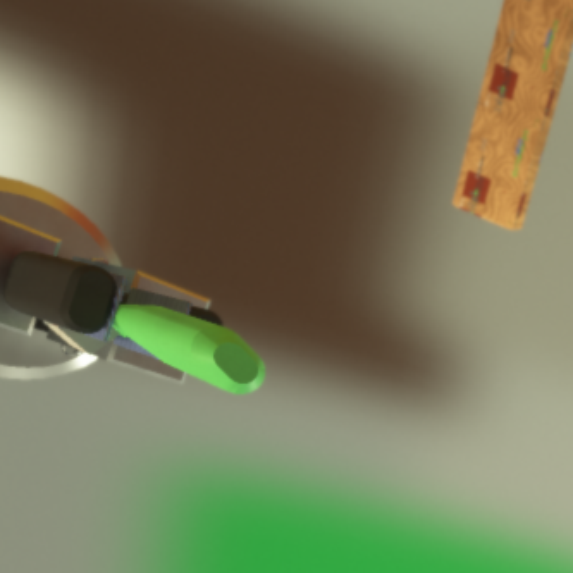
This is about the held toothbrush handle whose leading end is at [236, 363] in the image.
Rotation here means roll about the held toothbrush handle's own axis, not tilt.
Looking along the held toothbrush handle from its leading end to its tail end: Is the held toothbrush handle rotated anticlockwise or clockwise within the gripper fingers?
clockwise
